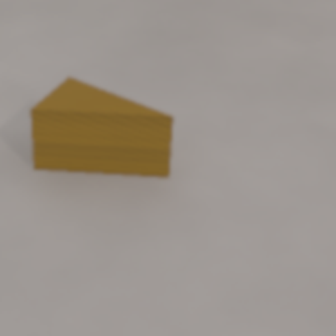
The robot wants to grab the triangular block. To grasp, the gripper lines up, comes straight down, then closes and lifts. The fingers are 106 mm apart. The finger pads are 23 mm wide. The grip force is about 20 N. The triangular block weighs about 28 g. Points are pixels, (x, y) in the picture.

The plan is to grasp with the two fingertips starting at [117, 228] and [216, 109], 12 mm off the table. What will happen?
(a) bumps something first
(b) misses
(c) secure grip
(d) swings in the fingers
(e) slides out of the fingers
c
